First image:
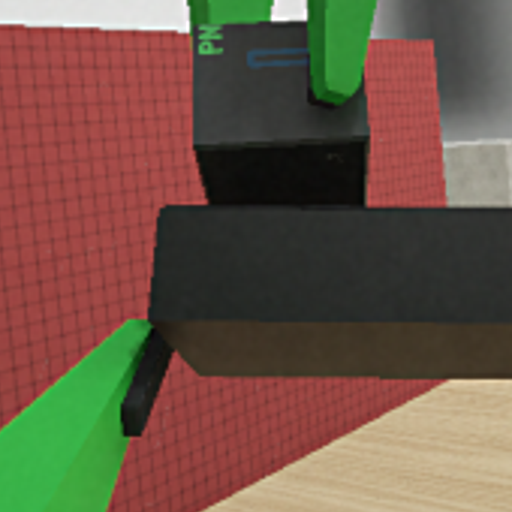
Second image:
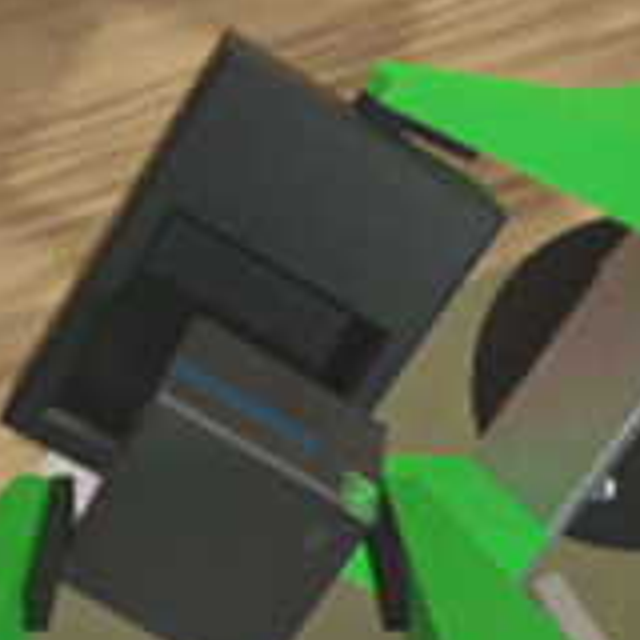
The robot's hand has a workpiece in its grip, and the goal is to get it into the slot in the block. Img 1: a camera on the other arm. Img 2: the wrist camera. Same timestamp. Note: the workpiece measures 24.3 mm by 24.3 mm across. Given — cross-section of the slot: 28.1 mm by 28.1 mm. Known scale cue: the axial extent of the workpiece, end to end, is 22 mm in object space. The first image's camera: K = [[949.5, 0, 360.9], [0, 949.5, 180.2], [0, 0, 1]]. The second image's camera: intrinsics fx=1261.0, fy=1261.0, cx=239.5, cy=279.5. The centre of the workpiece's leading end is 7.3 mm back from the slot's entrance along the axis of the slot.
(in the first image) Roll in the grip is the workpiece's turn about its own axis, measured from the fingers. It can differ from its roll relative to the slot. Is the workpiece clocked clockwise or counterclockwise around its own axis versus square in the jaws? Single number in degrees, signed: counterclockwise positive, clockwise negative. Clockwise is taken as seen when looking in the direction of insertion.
-29
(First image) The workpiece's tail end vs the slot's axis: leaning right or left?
Left
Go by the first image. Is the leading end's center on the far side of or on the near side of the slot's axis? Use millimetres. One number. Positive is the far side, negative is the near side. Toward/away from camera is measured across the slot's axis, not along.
-5.3
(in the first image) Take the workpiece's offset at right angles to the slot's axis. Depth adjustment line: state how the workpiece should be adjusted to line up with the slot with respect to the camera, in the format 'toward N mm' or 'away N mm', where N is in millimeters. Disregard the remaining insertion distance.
away 5.3 mm
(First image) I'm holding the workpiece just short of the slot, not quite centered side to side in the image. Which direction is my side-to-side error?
Leftward.
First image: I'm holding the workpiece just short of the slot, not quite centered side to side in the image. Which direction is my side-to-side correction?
Rightward.
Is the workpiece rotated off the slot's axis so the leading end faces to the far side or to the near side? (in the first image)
Near side
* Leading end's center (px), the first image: (286, 187)
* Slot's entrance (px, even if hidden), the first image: (315, 247)
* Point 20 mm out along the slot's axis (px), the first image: (318, 126)
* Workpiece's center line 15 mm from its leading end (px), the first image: (282, 103)
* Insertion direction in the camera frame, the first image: [-0.01, 0.93, -0.38]
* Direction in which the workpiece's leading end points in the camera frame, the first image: [0.08, 0.86, -0.50]
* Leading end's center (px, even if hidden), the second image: (240, 451)
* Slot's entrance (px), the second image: (216, 374)
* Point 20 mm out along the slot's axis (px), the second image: (216, 448)
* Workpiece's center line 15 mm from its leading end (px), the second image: (219, 515)
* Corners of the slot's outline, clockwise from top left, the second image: (175, 216), (381, 337), (255, 520), (54, 411)
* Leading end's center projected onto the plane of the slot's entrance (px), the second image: (239, 424)
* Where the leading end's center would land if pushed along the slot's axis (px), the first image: (284, 234)
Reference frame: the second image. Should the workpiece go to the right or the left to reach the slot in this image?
The left
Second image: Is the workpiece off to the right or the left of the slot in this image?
The right
